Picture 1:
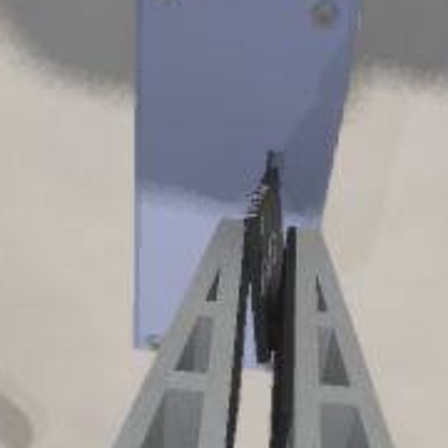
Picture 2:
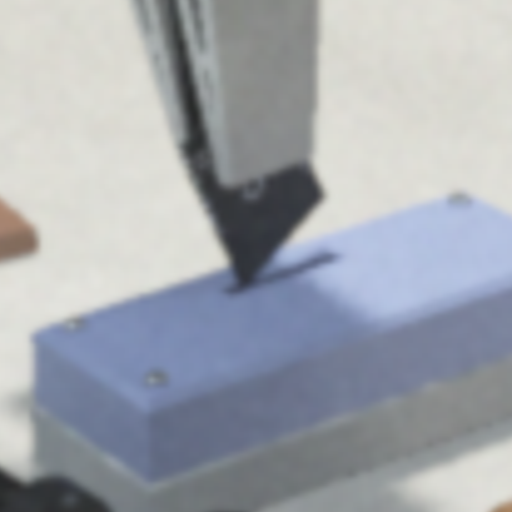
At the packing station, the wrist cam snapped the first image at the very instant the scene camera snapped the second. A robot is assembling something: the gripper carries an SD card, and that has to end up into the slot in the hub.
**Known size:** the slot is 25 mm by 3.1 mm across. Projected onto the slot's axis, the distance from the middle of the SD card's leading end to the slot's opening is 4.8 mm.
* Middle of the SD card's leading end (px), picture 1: (277, 231)

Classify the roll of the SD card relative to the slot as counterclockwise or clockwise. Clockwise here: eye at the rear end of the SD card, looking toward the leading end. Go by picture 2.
Counterclockwise

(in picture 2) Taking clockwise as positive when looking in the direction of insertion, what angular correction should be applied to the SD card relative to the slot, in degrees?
13°

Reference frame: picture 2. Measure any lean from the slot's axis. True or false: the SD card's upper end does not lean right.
true

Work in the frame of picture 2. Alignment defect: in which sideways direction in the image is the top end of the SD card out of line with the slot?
Left
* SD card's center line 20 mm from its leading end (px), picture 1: (265, 266)
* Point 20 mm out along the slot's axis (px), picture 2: (281, 169)
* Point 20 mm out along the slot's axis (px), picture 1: (252, 277)
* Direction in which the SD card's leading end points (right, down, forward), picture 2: [0.33, 0.76, 0.55]
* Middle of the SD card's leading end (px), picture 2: (283, 241)

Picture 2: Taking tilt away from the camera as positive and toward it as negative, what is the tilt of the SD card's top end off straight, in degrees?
-14°
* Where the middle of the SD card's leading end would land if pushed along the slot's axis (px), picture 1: (281, 215)
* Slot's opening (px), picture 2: (283, 273)
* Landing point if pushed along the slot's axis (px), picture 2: (284, 266)

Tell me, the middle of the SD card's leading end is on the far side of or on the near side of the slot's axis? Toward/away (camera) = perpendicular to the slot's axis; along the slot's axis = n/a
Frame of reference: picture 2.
Far side

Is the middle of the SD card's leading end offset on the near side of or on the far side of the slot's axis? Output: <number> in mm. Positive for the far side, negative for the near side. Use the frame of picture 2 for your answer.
3
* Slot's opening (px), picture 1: (269, 205)
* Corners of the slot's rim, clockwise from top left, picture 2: (220, 289), (335, 252), (345, 257), (230, 296)

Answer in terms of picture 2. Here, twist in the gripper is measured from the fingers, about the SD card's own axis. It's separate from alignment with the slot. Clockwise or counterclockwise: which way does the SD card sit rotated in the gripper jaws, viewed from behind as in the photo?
Counterclockwise

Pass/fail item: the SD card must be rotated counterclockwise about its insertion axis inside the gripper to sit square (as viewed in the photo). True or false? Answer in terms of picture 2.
False
